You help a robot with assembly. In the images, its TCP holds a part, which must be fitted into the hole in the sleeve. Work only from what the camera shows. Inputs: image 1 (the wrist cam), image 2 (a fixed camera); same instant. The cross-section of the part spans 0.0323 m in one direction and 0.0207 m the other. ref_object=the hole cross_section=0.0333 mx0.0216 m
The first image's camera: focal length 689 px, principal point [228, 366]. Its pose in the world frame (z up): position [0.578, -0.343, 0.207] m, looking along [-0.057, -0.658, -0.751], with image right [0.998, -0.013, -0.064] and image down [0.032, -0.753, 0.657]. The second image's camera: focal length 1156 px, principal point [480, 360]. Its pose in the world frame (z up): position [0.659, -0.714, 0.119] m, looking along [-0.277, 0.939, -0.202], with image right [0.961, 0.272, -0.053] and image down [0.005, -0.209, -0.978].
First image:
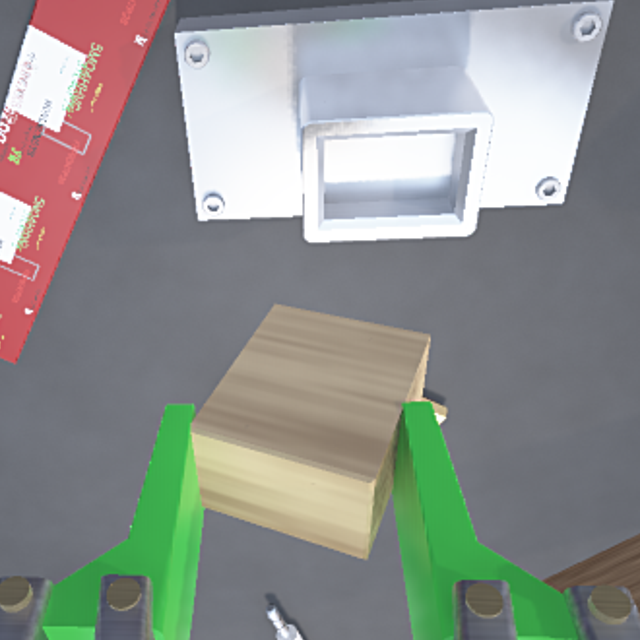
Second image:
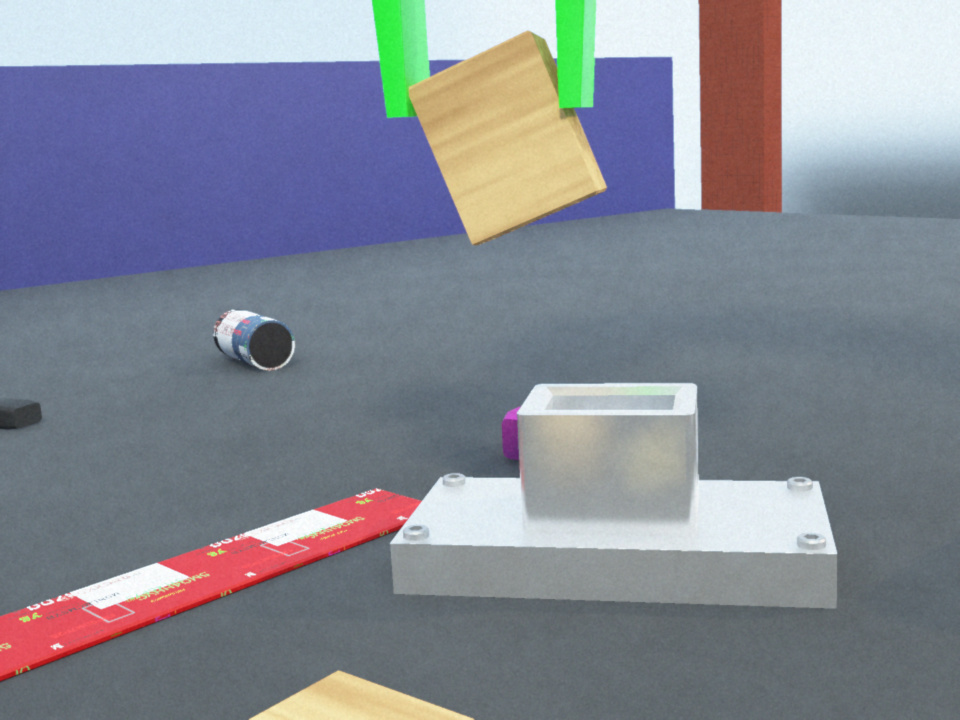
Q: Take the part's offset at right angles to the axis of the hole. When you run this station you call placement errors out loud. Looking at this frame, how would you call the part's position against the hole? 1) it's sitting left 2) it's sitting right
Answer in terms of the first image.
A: 1
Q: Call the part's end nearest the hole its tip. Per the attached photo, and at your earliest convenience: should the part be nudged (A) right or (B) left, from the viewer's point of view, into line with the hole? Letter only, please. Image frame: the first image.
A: A
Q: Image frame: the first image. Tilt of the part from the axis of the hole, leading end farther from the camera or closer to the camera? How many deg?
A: Farther, 6.3°
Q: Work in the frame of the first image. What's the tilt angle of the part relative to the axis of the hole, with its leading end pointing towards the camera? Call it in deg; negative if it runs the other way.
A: -6.3
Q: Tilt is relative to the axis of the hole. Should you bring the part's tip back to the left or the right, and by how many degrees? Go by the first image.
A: The left, 20.2°
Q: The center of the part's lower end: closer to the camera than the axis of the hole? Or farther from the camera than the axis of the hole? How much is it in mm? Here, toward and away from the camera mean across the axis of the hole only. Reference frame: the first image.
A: Farther, 12 mm
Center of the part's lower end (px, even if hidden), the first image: [348, 356]
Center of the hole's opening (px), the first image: [392, 182]
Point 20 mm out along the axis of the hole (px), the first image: [402, 222]
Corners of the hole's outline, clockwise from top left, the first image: [324, 143], [467, 135], [455, 218], [324, 223]
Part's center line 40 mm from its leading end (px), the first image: [278, 493]
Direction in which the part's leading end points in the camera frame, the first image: [0.42, -0.59, 0.69]
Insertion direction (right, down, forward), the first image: [0.06, -0.66, 0.75]
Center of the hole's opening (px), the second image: [609, 397]
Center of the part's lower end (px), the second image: [541, 217]
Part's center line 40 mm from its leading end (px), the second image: [477, 64]
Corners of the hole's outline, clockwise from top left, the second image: [552, 388], [675, 387], [672, 407], [540, 407]
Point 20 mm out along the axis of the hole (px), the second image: [607, 322]
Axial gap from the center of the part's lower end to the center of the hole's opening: 49 mm
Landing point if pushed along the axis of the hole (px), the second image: [549, 412]
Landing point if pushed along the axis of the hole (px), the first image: [336, 237]
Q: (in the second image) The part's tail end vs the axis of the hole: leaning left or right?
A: Left
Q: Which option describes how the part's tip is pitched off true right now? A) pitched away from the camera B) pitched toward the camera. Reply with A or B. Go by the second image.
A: B
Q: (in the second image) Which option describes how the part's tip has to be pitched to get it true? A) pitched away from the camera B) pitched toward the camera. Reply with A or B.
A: A
